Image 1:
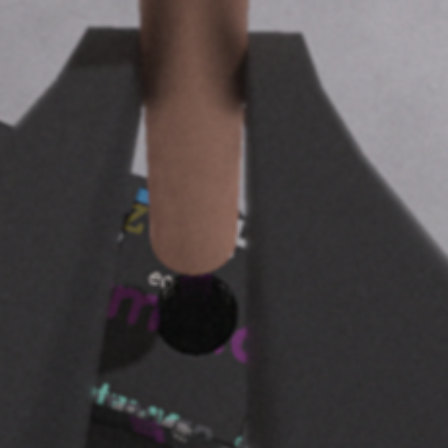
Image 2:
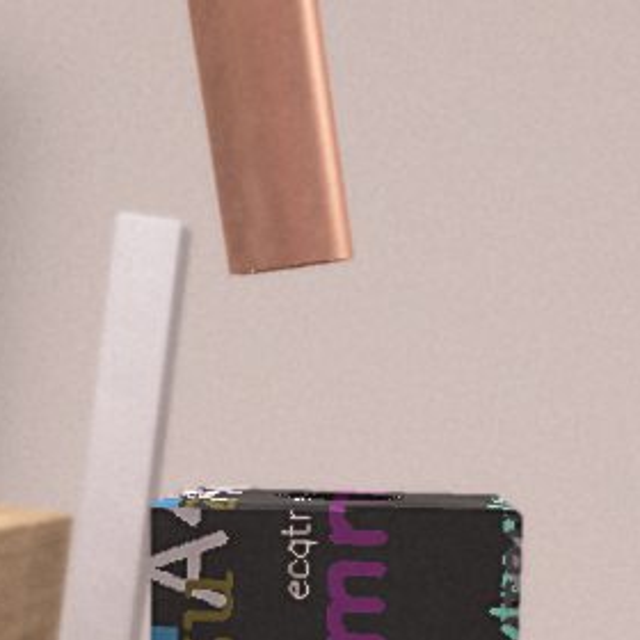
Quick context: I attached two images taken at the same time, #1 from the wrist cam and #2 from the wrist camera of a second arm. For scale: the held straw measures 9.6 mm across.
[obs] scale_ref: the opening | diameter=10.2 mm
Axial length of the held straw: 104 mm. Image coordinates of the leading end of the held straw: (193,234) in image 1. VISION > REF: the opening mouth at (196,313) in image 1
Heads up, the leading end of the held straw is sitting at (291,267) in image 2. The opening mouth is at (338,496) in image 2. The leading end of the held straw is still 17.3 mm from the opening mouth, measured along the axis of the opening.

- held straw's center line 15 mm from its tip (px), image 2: (261,61)
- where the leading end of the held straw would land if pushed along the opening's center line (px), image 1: (193,278)
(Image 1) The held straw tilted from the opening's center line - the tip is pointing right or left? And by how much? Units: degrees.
0°
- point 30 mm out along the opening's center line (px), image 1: (196,235)
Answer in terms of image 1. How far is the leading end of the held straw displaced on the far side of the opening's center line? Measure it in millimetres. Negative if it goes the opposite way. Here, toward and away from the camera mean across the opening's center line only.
4.2
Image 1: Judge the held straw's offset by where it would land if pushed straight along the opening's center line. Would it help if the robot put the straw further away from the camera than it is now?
No
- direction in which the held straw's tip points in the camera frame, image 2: [0.14, 0.97, 0.18]
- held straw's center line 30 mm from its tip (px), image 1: (193,82)
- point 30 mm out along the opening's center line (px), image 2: (347,98)
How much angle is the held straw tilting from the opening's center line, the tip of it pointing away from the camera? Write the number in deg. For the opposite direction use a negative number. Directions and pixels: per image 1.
-10
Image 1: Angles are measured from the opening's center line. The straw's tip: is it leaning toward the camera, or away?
toward
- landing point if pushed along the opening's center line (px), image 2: (288,496)
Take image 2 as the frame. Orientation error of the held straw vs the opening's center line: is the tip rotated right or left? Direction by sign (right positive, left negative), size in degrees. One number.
10
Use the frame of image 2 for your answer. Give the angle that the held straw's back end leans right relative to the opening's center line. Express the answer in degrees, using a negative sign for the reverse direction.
-10
